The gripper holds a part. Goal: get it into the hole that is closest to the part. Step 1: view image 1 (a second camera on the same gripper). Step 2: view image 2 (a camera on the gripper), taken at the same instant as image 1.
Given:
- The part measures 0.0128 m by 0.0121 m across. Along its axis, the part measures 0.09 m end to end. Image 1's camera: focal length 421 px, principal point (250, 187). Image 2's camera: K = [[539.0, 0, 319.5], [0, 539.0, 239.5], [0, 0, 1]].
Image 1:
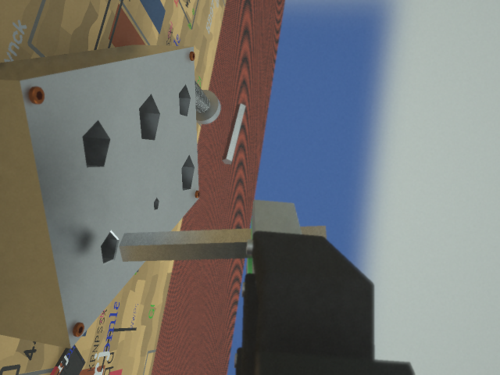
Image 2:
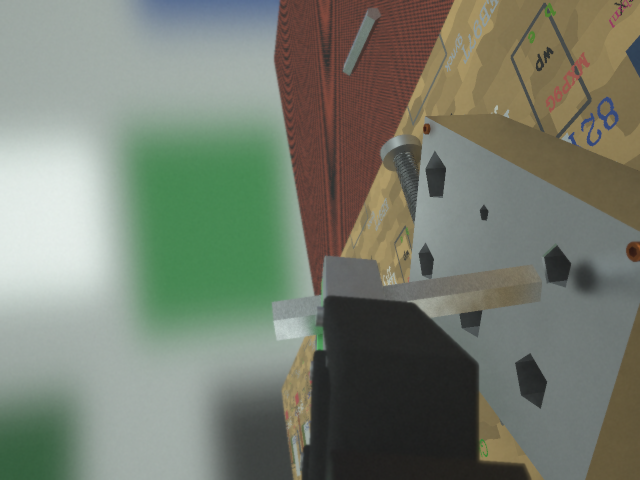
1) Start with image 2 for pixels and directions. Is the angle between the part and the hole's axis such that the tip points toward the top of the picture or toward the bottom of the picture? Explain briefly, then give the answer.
Tip at (533, 283)
50 mm back along its center line: (391, 304)
If it were straight, that would be at (396, 298)
The difference has a component of 5.4 px toward the bottom of the picture
At about 3.04 px/mm, that's 5.4 / 3.04 = 1.8 mm
Its rear end leans asin(1.8 / 50) = 2° that way, so its tip points toward the top of the picture
So: Up
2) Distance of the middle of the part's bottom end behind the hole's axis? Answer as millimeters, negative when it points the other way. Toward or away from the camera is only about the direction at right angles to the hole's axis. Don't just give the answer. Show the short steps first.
Image 2: tip at (533, 283), hole at (555, 267)
Image 1: tip at (125, 247), hole at (110, 248)
Let g be the gap along the axis, d the offset away from image 2's camera, and s the offset downward in image 2
s ≈ 4.7 mm
In image 2 it looks 7.7 mm out along the axis: 0.82 g + 0.58 d - 0.01 s = 7.7
In image 1 it looks -1.2 mm across the axis (down is positive): -0.91 d - 0.41 s = -1.2
Solving: g = 10.0 mm, d = -0.8 mm
So: -0.8
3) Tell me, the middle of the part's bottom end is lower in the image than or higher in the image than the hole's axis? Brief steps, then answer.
Tip at (533, 283), hole at (555, 267)
Gap along the axis ≈ 10.0 mm
Pushed straight in, it lands at (559, 280)
Its miss has a component of 13.6 px toward the bottom of the picture
Scale that way ≈ 2.89 px/mm
Offset = 13.6 / 2.89 = 4.7 mm
So: Lower
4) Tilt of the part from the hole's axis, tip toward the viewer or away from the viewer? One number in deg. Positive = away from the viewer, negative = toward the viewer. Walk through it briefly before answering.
If it were straight, the part would be seen about 57° from end-on
It's seen about 66° from end-on
Its rear end leans 66 - 57 = 9° away from the viewer, so its tip points toward the viewer
So: -9
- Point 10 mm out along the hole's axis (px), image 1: (129, 250)
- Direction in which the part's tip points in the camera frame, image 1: [-0.99, 0.05, 0.14]
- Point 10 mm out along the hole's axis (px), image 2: (530, 270)
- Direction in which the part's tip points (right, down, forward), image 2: [0.99, -0.14, 0.06]
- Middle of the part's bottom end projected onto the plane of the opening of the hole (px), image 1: (105, 244)
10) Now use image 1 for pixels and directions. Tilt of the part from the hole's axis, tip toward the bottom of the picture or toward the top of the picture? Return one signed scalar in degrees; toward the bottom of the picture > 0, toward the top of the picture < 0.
9
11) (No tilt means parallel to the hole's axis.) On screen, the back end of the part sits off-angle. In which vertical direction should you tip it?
Down
